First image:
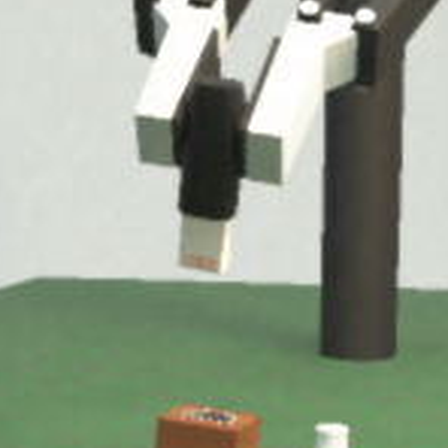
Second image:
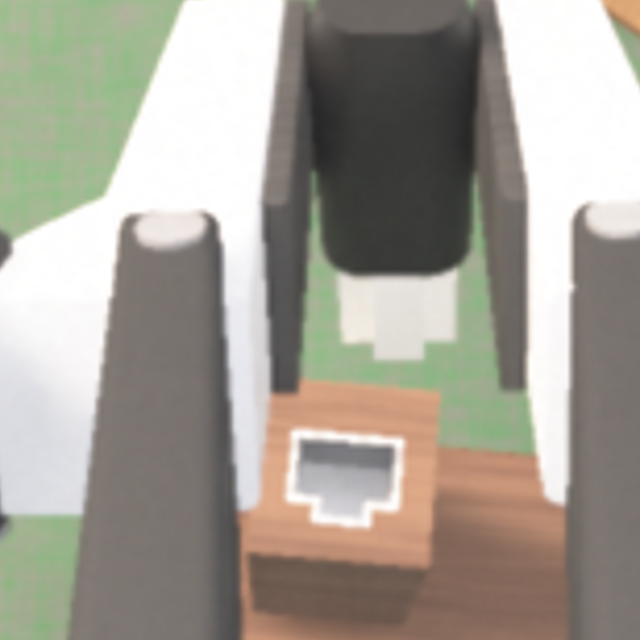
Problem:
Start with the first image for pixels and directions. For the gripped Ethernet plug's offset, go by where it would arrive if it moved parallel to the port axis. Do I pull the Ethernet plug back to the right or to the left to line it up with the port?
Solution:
right
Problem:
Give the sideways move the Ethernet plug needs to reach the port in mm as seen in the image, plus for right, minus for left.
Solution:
+5.8 mm
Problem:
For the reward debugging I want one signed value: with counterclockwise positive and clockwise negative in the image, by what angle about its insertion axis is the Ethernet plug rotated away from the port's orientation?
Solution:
5°
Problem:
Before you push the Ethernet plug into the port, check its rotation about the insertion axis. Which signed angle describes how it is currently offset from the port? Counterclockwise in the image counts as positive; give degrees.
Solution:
+5°
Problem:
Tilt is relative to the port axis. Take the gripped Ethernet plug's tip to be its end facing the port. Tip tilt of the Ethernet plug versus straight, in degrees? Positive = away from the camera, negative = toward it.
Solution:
+16°
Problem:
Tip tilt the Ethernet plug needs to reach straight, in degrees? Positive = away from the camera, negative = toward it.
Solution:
-16°
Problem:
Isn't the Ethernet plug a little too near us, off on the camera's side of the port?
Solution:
Yes
